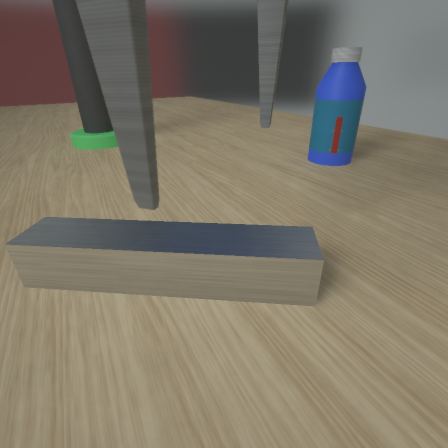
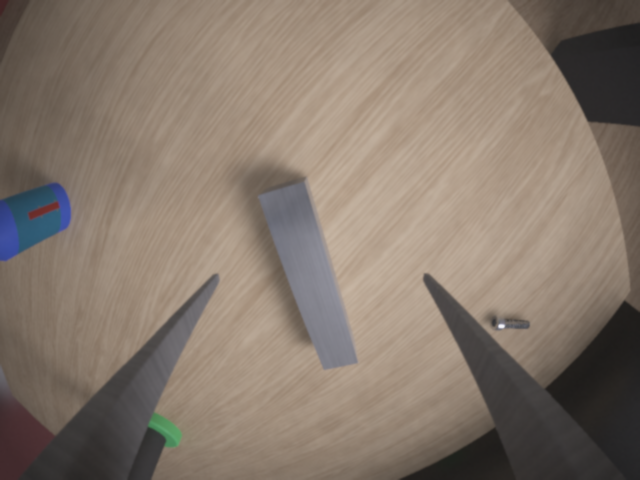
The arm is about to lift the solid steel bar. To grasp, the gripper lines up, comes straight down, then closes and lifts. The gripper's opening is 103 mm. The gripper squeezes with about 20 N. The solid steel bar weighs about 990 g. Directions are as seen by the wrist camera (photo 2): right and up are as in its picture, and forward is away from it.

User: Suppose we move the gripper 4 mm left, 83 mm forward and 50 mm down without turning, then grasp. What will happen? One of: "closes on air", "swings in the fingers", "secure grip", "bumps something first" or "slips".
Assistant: swings in the fingers
